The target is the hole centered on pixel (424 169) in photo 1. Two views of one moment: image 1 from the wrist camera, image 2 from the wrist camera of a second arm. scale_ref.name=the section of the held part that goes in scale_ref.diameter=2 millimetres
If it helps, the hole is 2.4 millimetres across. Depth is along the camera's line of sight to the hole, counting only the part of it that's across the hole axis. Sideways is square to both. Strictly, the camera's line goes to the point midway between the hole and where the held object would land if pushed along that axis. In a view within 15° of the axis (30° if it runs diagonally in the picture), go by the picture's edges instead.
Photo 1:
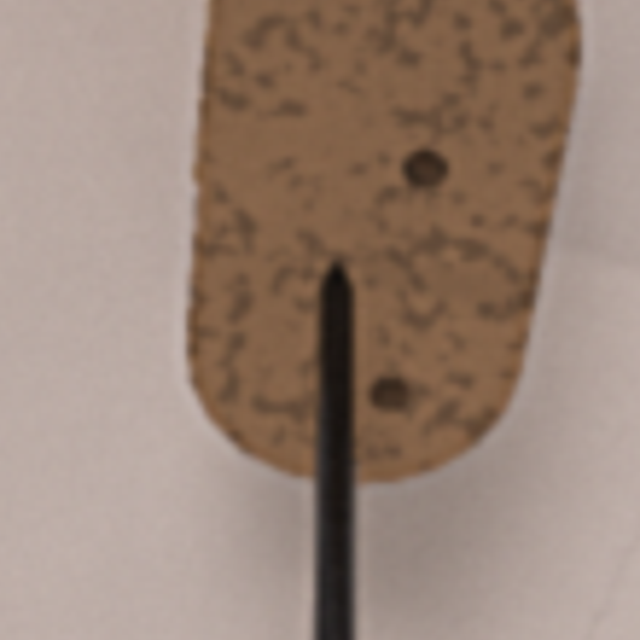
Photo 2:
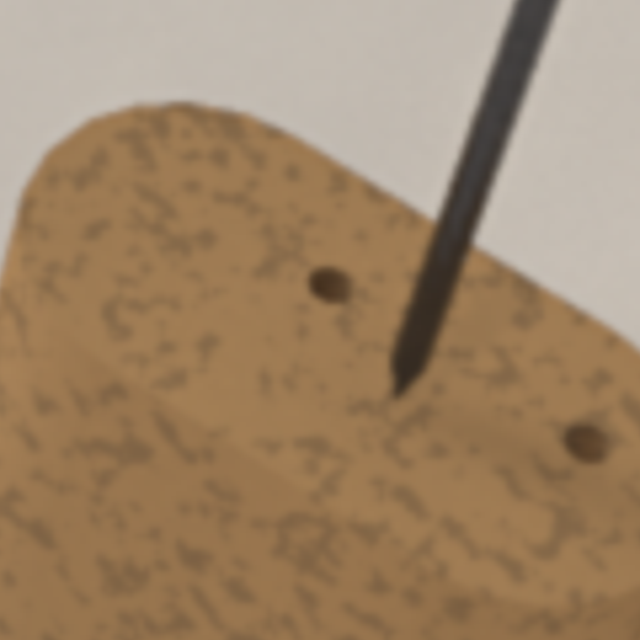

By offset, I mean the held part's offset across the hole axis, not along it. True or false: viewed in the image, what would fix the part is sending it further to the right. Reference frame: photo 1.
True
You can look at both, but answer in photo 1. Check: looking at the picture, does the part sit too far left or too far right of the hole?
Too far left
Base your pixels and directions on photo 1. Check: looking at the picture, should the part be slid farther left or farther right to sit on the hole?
Farther right
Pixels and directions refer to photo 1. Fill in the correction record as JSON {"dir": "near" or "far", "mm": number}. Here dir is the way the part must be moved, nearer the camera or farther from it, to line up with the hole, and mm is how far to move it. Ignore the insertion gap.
{"dir": "near", "mm": 5}
